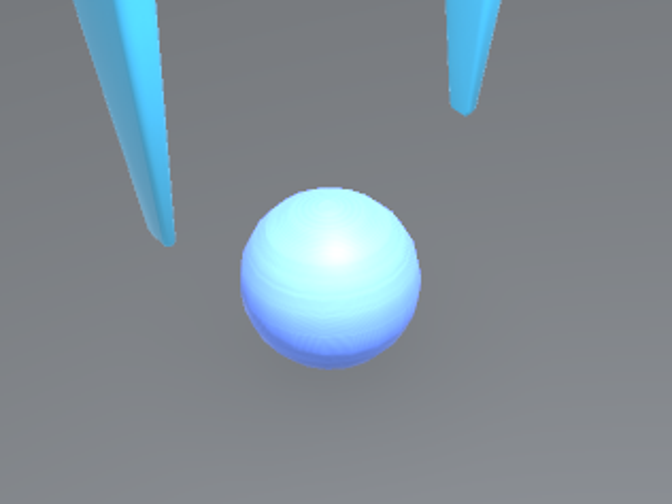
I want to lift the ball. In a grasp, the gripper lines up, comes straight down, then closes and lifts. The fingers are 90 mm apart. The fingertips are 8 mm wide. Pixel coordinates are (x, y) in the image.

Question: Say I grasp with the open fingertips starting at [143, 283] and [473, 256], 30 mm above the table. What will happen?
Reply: It's held firmly, and lifts cleanly.
